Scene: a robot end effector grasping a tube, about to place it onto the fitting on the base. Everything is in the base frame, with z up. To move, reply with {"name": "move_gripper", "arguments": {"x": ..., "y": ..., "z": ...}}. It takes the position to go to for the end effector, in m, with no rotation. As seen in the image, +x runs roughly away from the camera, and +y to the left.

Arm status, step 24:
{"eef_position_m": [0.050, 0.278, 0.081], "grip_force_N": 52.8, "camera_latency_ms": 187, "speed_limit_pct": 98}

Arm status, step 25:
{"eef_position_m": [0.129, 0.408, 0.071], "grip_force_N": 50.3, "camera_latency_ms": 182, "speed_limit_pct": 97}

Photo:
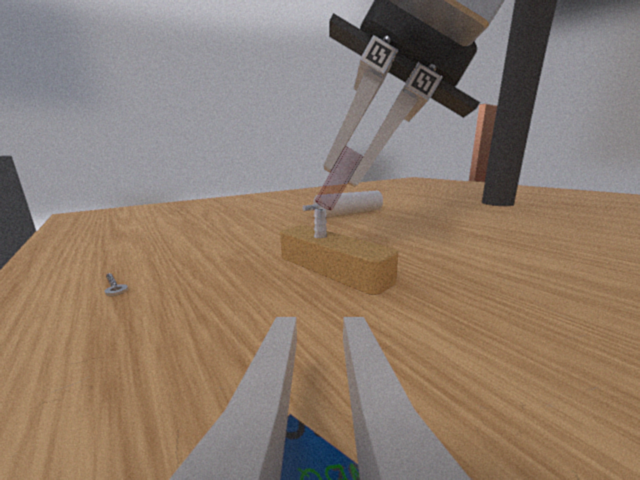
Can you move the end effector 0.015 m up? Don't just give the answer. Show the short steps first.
Now at [0.129, 0.408, 0.071]
Move by [0.000, 0.000, 0.015]
x: 0.129 + 0.000 = 0.129
y: 0.408 + 0.000 = 0.408
z: 0.071 + 0.015 = 0.086
Answer: {"name": "move_gripper", "arguments": {"x": 0.129, "y": 0.408, "z": 0.086}}
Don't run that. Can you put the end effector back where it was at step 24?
{"name": "move_gripper", "arguments": {"x": 0.050, "y": 0.278, "z": 0.081}}
